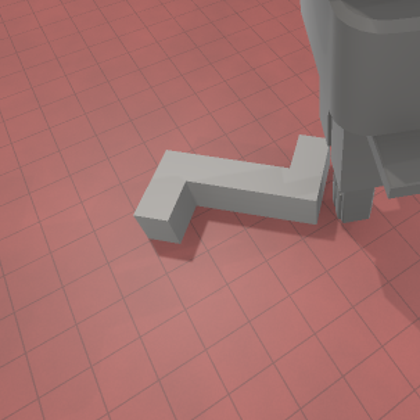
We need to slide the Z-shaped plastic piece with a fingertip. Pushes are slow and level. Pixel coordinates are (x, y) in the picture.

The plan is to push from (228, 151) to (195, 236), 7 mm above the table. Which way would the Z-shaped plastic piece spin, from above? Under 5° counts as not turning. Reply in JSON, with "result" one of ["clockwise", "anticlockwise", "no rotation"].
{"result": "anticlockwise"}

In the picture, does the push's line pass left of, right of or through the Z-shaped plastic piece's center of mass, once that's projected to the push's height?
Left of it

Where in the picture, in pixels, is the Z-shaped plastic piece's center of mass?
(241, 187)

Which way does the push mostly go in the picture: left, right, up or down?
down
